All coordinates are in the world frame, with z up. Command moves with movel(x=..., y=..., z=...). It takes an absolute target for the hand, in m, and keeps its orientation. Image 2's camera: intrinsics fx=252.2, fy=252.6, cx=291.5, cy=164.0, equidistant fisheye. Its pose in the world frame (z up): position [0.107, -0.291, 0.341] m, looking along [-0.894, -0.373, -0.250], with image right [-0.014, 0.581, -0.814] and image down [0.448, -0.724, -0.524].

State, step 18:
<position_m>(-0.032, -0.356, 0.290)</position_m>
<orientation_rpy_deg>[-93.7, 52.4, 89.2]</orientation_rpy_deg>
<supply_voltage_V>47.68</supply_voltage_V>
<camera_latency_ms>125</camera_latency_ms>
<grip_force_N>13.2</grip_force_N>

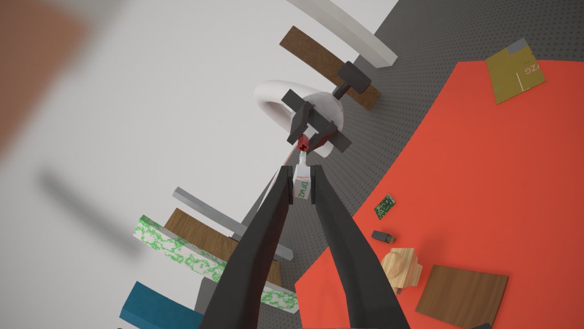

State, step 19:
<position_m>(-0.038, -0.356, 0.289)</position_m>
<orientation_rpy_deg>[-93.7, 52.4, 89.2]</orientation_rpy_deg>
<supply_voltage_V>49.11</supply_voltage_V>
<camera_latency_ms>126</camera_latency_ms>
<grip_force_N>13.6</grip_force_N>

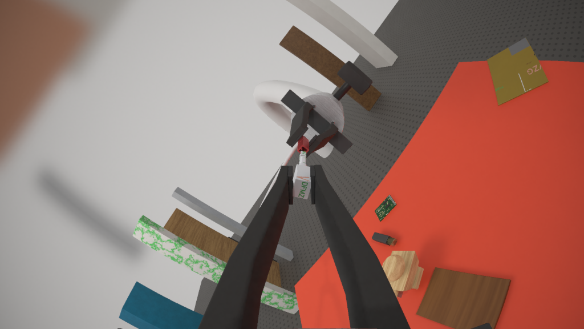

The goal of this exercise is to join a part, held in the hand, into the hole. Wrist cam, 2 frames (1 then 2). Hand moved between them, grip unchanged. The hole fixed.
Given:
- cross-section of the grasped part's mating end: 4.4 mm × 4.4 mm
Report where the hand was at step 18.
(-0.032, -0.356, 0.290)

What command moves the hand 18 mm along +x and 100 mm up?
movel(x=-0.020, y=-0.356, z=0.389)
